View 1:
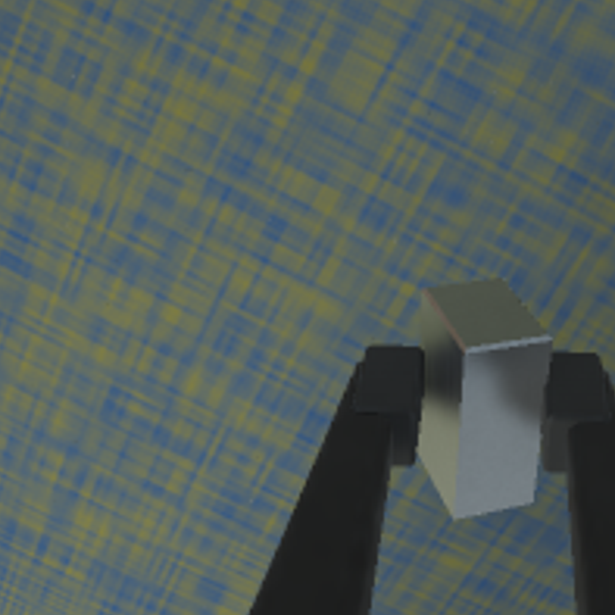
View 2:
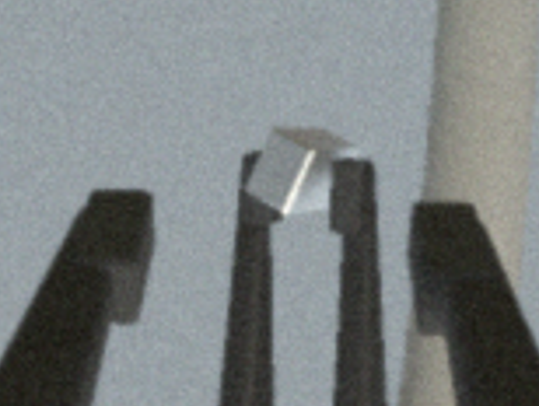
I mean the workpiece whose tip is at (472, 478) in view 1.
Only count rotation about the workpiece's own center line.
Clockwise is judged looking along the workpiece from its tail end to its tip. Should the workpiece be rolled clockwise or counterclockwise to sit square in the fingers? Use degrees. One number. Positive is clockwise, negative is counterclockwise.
23

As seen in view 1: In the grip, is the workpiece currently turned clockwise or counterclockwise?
Counterclockwise

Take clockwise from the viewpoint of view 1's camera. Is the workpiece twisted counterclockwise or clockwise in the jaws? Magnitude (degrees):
Counterclockwise, 23 deg

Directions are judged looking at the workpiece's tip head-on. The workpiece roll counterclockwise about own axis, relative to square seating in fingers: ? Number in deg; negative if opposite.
-23

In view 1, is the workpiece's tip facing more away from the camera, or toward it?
Away
